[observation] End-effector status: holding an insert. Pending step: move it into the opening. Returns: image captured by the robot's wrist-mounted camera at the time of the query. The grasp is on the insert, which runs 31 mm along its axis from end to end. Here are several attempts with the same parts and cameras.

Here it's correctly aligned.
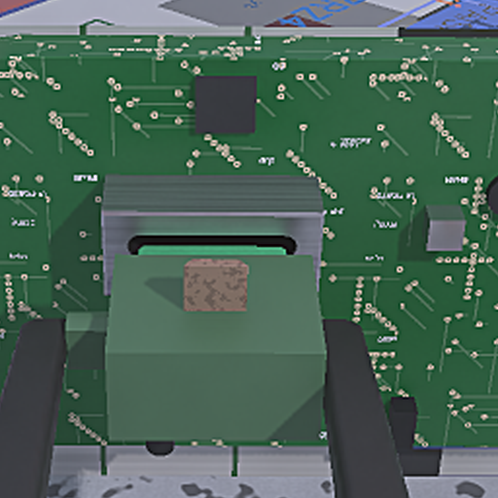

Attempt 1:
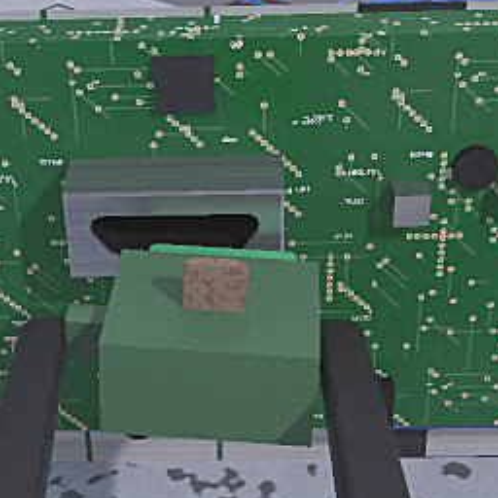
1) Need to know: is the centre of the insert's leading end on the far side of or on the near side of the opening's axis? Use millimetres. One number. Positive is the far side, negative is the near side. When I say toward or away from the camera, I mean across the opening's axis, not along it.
+2.0
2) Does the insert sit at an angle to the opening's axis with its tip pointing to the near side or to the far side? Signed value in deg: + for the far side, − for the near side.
+0.4
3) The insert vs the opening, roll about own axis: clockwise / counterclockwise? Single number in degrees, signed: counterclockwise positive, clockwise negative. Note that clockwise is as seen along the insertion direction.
-3.5
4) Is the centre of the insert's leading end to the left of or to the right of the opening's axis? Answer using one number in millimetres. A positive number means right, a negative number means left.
+6.6
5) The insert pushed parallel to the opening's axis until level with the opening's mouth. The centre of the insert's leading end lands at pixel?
(223, 250)

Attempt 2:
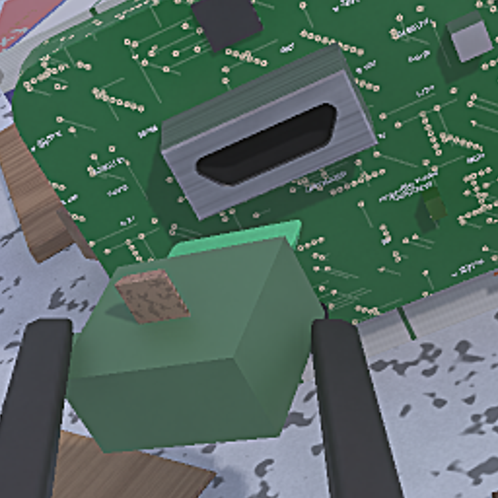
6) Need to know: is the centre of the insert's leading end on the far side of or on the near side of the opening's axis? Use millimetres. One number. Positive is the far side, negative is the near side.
+0.8
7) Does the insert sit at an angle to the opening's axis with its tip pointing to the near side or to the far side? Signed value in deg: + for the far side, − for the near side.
-8.6
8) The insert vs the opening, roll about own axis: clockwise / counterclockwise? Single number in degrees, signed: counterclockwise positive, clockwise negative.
-0.7
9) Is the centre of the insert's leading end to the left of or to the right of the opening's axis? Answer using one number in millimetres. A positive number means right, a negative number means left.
-4.9
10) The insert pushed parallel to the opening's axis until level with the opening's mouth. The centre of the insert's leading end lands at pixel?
(236, 157)

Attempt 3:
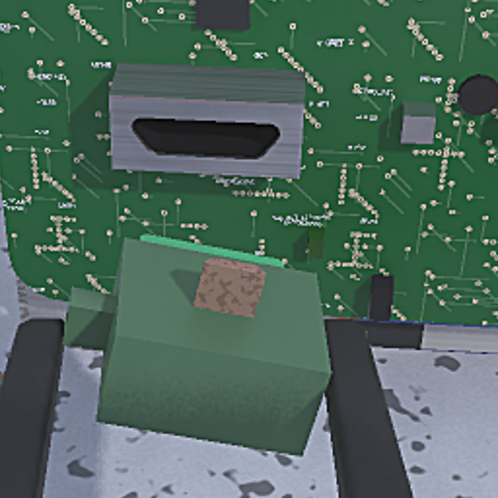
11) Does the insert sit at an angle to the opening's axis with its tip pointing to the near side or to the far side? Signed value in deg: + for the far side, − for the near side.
+5.8
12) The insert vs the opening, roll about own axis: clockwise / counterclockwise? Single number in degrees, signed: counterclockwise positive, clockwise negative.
-12.1
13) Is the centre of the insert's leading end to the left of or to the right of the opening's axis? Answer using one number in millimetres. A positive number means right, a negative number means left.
+3.1
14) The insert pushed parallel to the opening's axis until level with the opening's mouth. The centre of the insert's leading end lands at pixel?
(225, 140)
